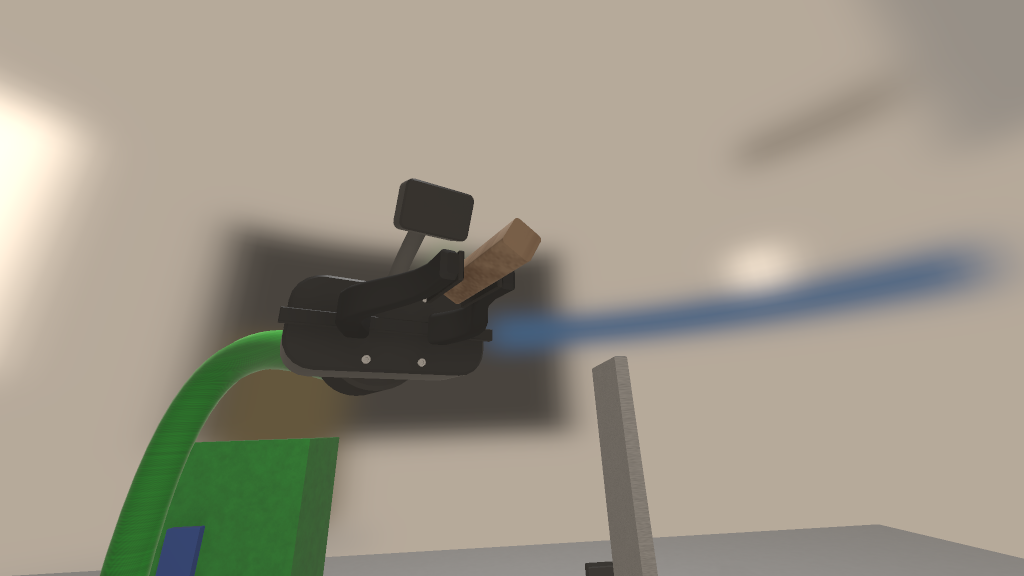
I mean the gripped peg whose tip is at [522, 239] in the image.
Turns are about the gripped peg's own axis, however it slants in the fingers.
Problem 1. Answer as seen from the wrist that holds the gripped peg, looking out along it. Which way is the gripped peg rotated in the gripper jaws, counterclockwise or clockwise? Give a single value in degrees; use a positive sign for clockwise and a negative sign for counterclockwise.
-30

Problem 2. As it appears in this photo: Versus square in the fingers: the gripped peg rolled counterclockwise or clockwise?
clockwise

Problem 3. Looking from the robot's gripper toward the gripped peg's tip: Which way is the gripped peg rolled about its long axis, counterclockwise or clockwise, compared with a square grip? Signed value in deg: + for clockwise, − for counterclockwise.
-30

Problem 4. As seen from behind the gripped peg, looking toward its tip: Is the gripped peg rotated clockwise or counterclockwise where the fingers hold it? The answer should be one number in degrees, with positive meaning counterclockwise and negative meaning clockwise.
30
